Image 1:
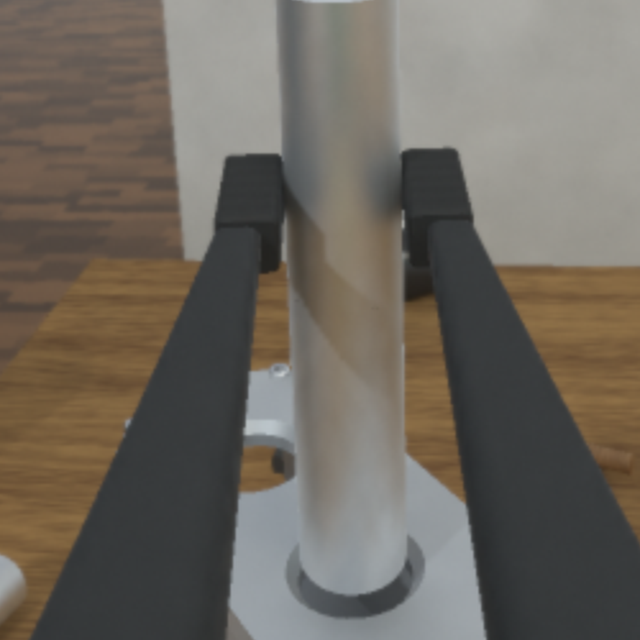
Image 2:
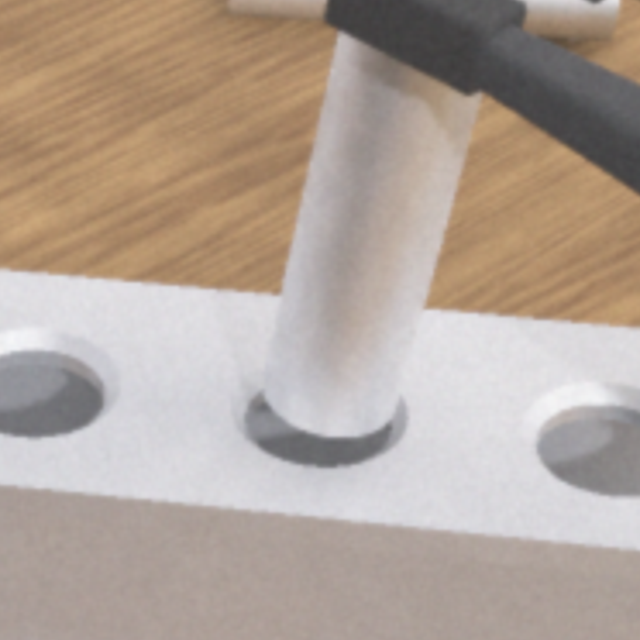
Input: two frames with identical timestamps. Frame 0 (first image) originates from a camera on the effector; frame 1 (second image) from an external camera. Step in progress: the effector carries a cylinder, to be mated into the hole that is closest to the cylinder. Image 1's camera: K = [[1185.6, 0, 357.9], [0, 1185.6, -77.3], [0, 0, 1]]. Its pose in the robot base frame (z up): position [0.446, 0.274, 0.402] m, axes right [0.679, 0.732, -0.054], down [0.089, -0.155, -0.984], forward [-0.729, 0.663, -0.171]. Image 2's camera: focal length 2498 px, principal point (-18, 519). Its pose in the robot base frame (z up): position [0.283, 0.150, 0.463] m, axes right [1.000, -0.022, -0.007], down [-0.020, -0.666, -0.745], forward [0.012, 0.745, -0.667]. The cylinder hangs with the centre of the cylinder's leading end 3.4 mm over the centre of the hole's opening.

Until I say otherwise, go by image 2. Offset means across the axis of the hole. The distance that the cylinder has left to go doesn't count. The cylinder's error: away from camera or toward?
Toward the camera.
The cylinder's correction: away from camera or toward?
Away from the camera.
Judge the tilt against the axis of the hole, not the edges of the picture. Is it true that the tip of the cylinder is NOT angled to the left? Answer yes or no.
no
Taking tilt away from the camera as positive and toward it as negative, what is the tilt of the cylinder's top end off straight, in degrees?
-2°
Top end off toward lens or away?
toward
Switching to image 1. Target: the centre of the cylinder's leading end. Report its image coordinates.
(353, 551)
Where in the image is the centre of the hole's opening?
(355, 566)
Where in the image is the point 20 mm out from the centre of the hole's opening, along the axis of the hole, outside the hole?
(347, 443)
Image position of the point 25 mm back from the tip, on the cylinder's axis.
(348, 405)
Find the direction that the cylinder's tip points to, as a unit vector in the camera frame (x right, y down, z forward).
[0.02, 0.96, 0.27]
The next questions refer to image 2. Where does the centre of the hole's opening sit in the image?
(319, 409)
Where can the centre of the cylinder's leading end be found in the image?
(329, 391)
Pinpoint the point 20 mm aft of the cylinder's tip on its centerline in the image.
(363, 255)
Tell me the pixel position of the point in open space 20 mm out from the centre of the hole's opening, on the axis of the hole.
(334, 271)
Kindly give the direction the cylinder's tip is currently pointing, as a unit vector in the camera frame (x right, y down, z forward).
[-0.09, 0.71, 0.70]
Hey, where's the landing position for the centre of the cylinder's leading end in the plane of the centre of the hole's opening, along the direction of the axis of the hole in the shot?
(326, 414)
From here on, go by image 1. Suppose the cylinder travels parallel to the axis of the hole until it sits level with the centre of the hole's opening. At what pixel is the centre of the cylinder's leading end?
(354, 572)
